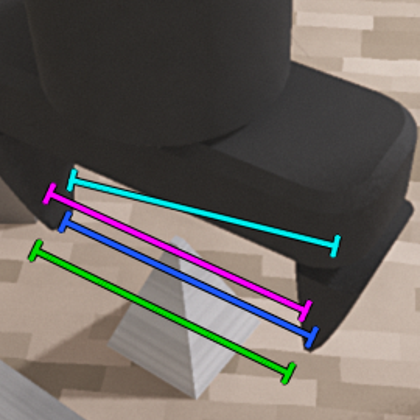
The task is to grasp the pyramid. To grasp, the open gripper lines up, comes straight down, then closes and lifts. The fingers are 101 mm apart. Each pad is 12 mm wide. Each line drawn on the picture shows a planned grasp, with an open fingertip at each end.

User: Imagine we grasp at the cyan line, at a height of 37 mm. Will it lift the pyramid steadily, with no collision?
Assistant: No
